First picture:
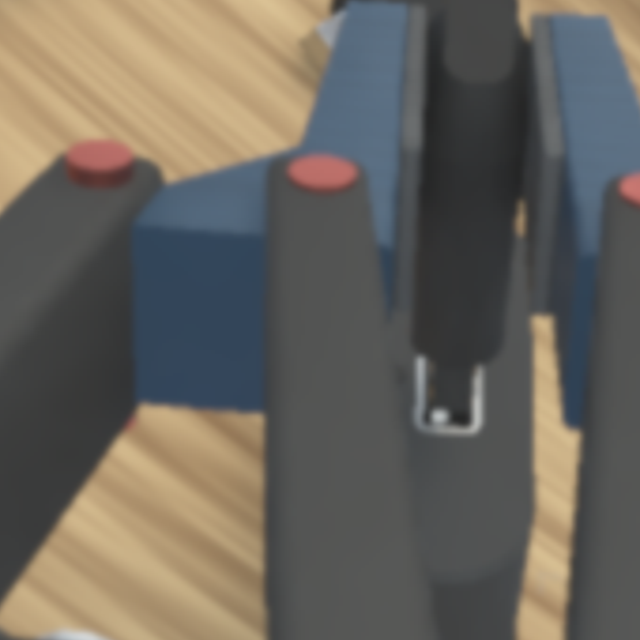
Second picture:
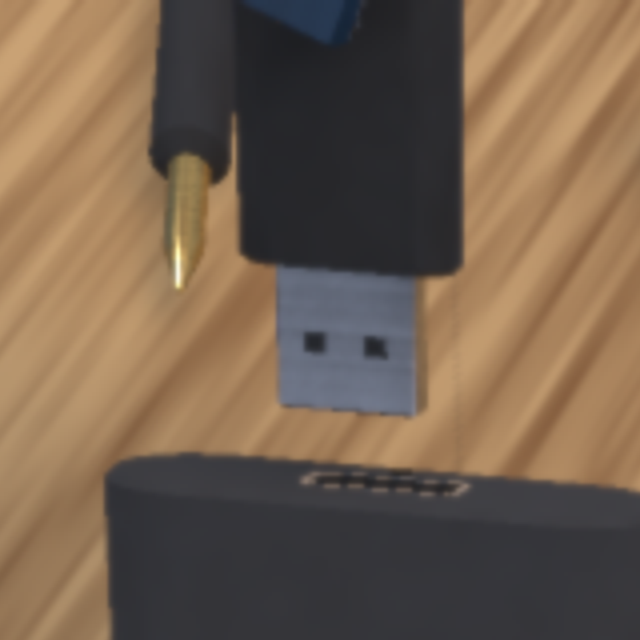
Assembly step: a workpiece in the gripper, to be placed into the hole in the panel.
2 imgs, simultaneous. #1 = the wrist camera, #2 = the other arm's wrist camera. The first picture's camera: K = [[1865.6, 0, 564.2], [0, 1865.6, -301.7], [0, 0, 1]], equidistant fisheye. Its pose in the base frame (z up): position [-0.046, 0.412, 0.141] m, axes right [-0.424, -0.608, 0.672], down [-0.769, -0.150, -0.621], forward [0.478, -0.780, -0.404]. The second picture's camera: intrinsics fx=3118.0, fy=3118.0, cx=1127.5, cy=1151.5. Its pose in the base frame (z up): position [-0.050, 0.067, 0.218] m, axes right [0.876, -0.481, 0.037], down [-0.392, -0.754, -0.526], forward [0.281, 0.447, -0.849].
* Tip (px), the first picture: (452, 365)
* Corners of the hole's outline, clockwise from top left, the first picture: (425, 328), (474, 331), (473, 429), (422, 426)
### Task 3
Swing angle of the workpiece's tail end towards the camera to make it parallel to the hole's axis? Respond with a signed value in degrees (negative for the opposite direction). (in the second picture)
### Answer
0
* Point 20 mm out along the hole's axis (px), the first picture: (459, 261)
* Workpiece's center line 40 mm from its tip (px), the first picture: (474, 96)
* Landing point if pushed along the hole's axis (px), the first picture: (448, 399)
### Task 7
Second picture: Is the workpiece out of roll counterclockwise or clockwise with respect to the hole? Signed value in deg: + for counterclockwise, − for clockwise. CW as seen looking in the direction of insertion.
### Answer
0
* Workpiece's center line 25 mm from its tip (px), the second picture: (349, 107)
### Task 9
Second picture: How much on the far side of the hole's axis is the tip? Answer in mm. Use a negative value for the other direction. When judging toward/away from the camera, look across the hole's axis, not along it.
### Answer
0.7
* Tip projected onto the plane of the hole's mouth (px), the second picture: (354, 481)
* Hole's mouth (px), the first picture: (448, 378)
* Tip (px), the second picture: (353, 409)
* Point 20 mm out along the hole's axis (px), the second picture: (383, 248)
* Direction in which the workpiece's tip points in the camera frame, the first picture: [-0.09, 0.83, 0.56]
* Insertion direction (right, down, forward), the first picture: [-0.09, 0.82, 0.56]
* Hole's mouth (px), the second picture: (385, 483)
